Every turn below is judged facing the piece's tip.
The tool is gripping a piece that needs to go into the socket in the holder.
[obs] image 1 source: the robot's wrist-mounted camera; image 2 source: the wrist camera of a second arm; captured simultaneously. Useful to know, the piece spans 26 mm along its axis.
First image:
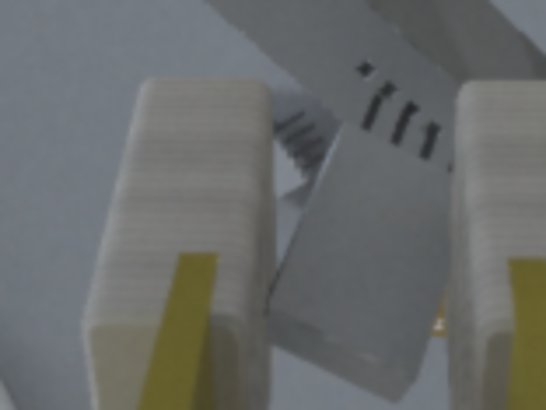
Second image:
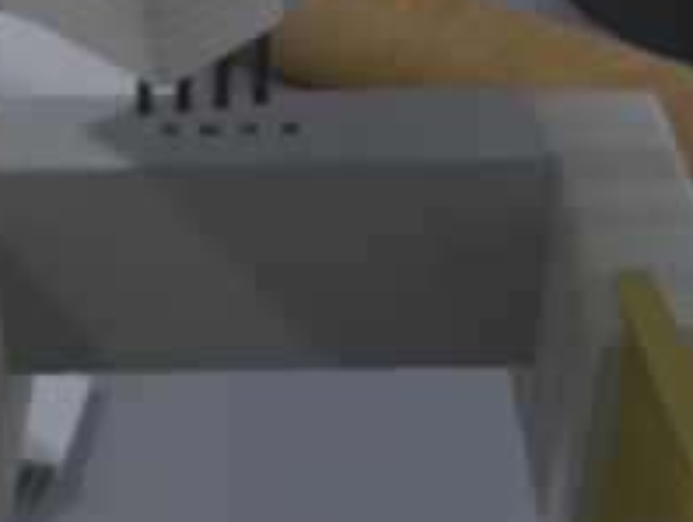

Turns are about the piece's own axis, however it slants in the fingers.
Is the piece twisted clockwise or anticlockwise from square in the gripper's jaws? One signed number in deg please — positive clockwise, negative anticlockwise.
-22
